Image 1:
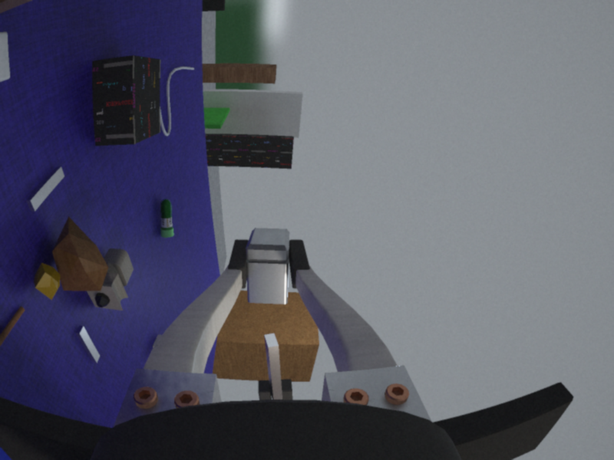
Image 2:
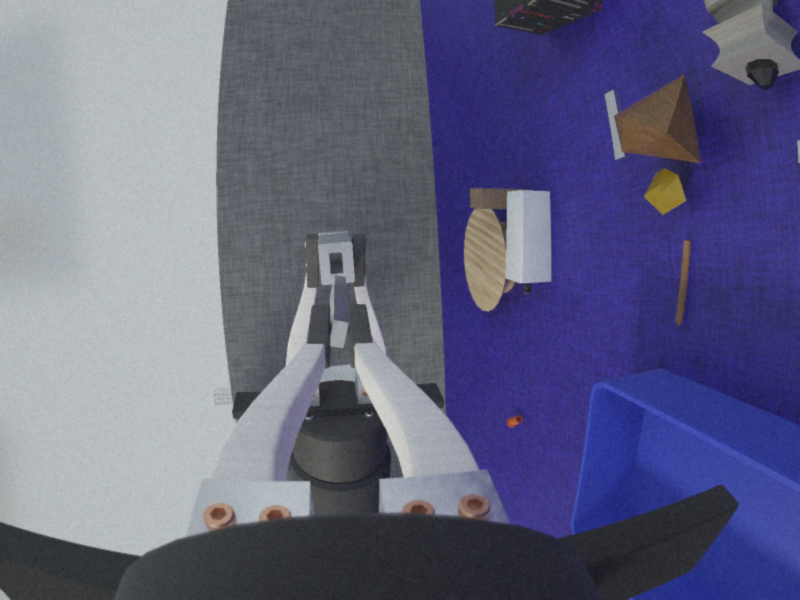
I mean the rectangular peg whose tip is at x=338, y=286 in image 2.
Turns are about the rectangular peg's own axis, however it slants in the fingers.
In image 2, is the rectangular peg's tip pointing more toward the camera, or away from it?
away

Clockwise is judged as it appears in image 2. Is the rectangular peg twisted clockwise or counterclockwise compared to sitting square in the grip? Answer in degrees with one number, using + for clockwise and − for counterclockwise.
12

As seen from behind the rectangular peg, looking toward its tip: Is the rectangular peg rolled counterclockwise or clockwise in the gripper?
clockwise

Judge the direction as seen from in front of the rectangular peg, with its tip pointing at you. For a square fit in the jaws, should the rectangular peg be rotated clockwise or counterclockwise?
clockwise

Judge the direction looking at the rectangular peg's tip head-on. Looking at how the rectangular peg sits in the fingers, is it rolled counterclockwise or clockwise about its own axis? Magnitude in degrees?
12 degrees counterclockwise
